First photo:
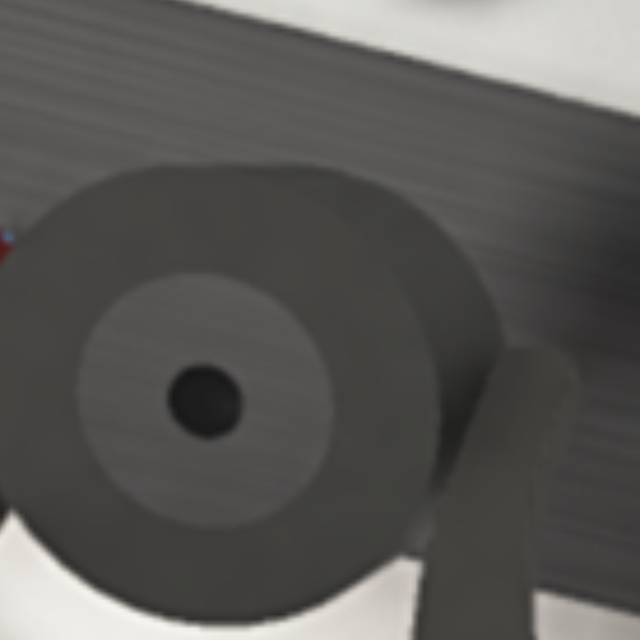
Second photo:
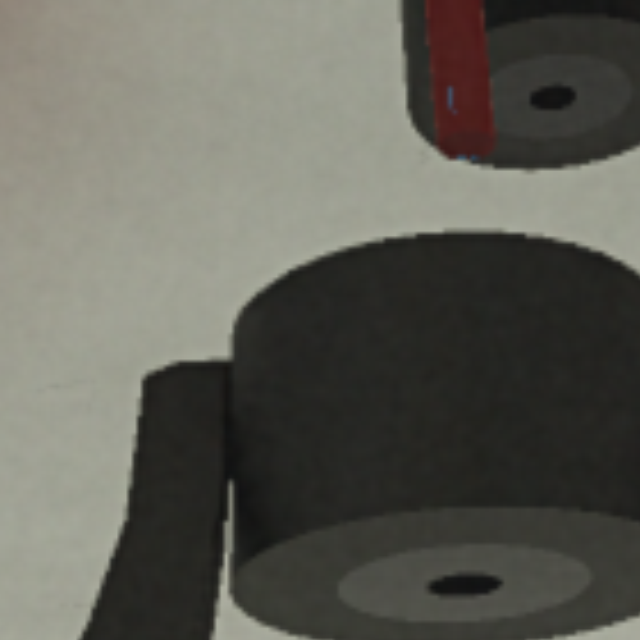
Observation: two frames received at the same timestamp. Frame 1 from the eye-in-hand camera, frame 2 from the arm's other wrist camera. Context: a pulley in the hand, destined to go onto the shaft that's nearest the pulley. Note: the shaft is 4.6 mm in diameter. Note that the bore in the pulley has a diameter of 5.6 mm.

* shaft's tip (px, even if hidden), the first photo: (338, 440)
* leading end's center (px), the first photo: (306, 372)
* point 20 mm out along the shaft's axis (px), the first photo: (246, 475)
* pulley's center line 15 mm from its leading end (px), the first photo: (235, 393)
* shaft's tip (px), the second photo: (466, 145)
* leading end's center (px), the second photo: (450, 327)
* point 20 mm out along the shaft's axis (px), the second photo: (488, 383)
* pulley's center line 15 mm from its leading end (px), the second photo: (460, 511)
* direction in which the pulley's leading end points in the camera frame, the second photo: [-0.05, -0.87, 0.49]
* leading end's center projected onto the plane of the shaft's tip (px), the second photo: (439, 193)
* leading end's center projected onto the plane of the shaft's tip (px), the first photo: (358, 357)
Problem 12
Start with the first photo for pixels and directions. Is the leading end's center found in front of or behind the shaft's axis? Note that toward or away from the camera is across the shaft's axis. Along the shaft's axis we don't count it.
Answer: in front
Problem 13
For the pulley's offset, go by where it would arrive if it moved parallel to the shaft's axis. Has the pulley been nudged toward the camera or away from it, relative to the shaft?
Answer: Toward it
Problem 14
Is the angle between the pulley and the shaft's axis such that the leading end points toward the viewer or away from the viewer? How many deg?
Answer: 1.4° away
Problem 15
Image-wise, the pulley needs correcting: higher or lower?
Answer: Lower
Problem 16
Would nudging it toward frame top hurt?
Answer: Yes
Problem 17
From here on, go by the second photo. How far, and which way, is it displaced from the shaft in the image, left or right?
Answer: 2.5 mm left
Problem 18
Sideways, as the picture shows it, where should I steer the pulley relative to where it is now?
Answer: Further right
